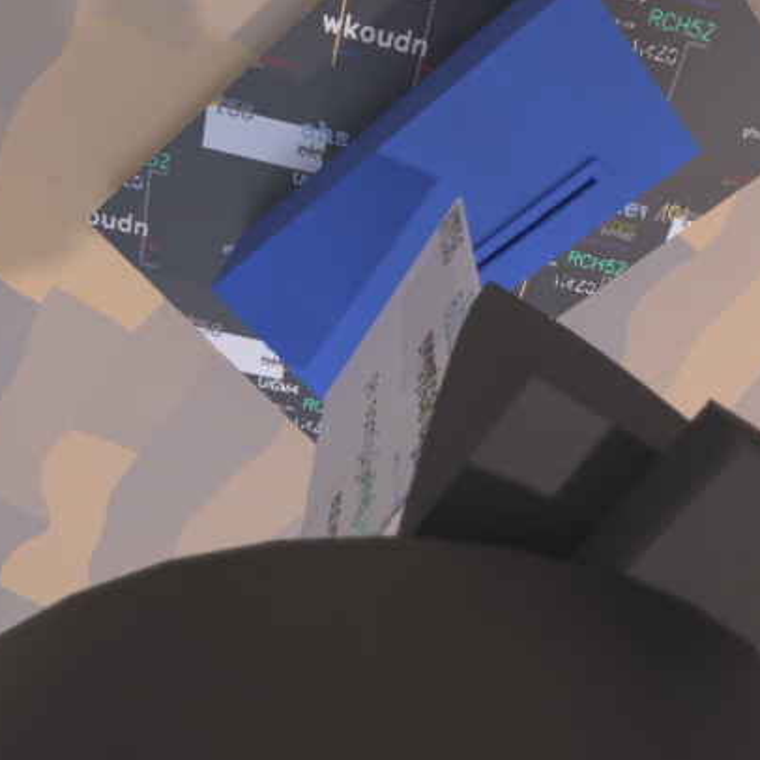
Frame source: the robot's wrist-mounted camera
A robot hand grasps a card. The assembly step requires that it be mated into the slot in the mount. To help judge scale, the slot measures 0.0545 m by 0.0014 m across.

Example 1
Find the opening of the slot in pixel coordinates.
(491, 257)

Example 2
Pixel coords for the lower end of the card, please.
(390, 301)

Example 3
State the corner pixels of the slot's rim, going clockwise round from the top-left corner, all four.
(398, 324), (589, 180), (593, 185), (402, 328)

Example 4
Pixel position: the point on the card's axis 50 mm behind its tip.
(384, 408)

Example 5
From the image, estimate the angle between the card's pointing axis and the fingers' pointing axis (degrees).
0°

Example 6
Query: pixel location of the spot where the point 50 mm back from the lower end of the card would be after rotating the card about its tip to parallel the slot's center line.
(377, 417)

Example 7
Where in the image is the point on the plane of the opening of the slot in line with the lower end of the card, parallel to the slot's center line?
(391, 287)

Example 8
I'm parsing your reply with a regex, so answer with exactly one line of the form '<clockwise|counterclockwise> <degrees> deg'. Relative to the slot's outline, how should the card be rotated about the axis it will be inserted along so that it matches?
clockwise 18 deg

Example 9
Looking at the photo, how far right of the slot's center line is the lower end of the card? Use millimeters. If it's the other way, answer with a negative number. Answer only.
-22.3

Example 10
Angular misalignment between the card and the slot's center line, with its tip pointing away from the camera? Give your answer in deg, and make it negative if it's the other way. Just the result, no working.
2

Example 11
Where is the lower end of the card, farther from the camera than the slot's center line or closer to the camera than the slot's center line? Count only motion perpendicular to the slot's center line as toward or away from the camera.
farther

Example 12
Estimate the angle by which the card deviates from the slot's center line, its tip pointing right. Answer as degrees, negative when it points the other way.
-1
